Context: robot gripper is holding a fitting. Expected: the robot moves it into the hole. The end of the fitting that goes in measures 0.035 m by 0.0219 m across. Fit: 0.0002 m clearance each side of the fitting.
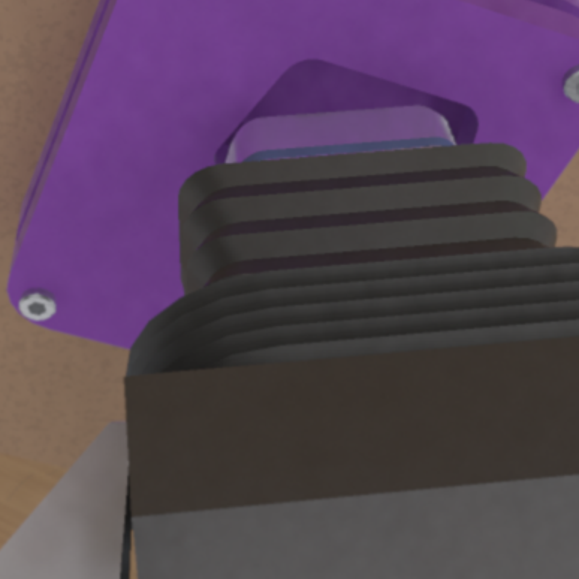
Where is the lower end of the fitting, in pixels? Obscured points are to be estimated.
[334, 169]
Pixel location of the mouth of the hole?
[358, 144]
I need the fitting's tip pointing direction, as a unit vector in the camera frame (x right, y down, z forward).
[-0.09, -0.63, 0.77]
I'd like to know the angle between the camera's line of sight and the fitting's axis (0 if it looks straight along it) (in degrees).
46.5
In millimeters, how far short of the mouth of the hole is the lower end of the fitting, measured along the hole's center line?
6 mm
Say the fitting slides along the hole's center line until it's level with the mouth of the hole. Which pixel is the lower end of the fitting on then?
[330, 139]
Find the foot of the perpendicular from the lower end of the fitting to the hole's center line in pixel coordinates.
[363, 174]
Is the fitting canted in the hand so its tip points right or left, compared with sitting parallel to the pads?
left
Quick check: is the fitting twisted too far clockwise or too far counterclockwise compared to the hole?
counterclockwise
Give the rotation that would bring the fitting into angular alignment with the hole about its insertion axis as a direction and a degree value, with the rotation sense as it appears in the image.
clockwise 21.3 deg
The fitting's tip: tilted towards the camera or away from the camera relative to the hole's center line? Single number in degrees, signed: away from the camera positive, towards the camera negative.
-5.5
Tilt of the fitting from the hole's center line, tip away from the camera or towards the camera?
towards
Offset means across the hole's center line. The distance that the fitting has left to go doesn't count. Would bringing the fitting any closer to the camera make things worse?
Yes
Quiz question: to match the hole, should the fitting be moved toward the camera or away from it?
Away from it
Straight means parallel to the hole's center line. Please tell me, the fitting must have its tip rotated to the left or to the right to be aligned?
To the right.
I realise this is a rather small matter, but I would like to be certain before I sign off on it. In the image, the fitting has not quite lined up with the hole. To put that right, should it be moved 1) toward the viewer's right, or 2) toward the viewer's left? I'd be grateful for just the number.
1
